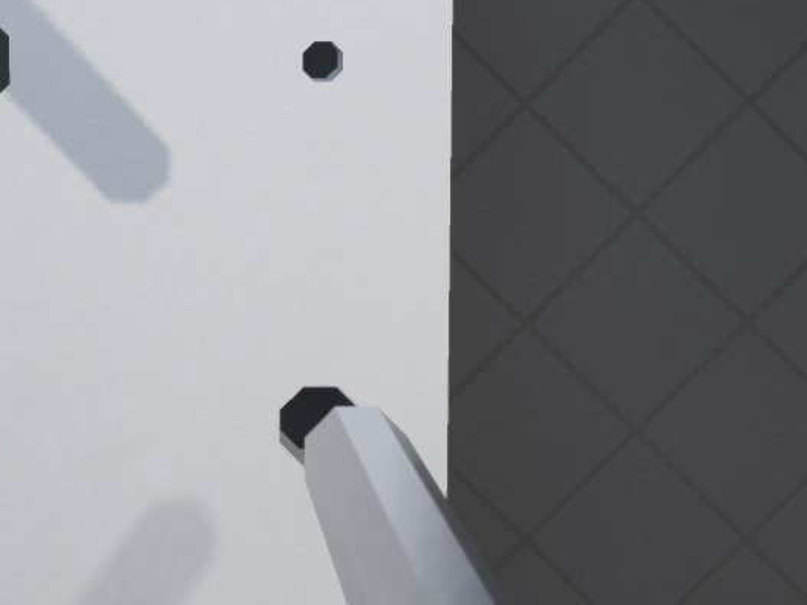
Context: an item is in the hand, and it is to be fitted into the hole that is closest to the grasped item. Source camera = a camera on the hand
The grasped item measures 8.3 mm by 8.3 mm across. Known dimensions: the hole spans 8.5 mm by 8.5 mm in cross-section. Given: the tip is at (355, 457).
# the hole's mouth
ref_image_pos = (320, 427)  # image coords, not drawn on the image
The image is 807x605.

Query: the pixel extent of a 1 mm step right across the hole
9.5
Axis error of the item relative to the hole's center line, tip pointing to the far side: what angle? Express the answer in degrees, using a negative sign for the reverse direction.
0
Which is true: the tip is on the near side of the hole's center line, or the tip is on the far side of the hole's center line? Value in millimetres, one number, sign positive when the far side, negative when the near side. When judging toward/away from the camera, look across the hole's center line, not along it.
-8.4
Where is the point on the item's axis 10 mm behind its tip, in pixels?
(385, 519)
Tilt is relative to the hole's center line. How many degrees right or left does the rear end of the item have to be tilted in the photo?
3° left.
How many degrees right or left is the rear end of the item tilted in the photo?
3° right.
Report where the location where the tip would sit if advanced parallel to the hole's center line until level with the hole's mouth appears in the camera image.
(316, 346)
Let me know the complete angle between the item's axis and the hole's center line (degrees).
3
